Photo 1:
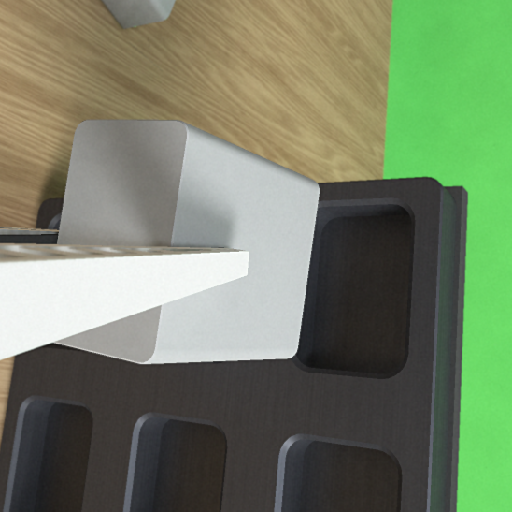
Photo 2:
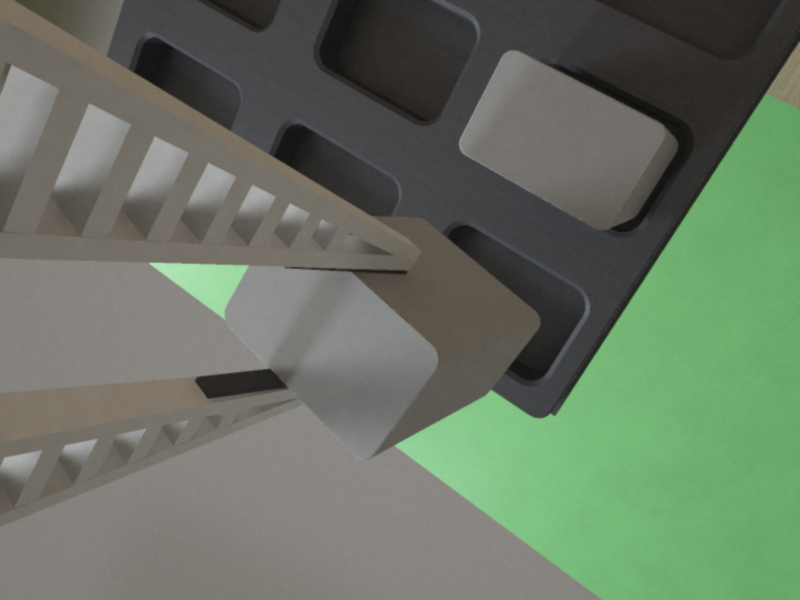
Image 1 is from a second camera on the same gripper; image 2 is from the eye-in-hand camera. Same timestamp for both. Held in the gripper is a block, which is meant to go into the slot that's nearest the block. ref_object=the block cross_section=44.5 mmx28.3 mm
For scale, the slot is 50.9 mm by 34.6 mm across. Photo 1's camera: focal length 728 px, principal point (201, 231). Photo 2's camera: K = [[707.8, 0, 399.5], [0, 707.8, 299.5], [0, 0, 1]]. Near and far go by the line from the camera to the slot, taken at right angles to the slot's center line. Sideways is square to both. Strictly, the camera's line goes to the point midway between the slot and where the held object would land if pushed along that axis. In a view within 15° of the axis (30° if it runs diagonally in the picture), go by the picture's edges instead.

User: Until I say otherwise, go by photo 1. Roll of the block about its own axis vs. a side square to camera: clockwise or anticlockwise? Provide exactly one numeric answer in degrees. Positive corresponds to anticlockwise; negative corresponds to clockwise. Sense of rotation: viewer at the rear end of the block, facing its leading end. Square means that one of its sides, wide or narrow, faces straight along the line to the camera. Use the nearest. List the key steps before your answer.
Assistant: Across its leading end, its midline runs from (246, 350) to (271, 176)
Square to the camera, that would run from (242, 349) to (274, 177)
So it's rolled about 3° anticlockwise
=> 3
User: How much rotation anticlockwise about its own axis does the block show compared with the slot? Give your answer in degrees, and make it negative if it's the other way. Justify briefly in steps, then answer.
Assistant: Across its leading end, its midline runs from (246, 350) to (271, 176)
Matched to the slot, that would run from (254, 351) to (262, 176)
So it's rolled about 6° clockwise
=> -6
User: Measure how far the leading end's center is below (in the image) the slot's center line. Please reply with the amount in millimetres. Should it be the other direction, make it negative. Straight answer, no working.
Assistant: 4.5
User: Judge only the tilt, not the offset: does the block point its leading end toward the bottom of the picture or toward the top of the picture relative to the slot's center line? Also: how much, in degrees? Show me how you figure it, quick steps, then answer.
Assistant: Leading end at (258, 262)
50 mm back along its center line: (136, 239)
If it were straight, that would be at (141, 213)
The difference has a component of 25.3 px toward the bottom of the picture
At about 5.07 px/mm, that's 25.3 / 5.07 = 5.0 mm
Its rear end leans asin(5.0 / 50) = 6° that way, so its leading end points toward the top of the picture
=> 6° up
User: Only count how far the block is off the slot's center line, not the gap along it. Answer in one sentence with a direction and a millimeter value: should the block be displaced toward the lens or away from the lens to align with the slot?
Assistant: It should be displaced 4.8 mm toward the lens.
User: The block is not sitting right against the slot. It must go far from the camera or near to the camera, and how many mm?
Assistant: Near to the camera, by 4.8 mm.
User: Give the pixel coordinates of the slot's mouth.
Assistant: (349, 285)
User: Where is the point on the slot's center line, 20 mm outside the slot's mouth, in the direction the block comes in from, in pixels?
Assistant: (324, 273)
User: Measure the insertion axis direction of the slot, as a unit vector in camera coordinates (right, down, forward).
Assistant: [0.53, 0.23, 0.82]
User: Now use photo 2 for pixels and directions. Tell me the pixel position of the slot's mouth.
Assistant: (495, 303)
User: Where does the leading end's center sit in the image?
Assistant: (448, 306)
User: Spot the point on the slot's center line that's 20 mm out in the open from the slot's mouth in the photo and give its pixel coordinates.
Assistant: (477, 313)
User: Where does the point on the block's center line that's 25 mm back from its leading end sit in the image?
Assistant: (403, 316)
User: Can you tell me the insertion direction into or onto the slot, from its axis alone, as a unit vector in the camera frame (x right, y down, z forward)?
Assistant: [0.40, -0.15, 0.90]
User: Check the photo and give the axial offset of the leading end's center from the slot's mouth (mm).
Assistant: 47.3
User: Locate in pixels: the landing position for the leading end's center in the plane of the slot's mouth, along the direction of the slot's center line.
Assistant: (498, 283)
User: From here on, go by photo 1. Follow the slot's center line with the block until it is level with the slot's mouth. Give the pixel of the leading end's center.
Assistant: (330, 293)
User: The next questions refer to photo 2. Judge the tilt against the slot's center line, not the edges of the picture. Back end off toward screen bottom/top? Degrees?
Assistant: Toward screen top, 5°
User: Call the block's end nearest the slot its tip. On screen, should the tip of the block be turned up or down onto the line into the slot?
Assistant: up
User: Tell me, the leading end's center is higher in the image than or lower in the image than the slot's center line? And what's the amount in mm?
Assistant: 5.4 mm higher
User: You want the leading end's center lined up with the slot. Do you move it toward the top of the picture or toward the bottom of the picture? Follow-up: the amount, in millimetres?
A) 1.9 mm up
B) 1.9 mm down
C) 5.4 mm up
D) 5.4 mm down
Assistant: D
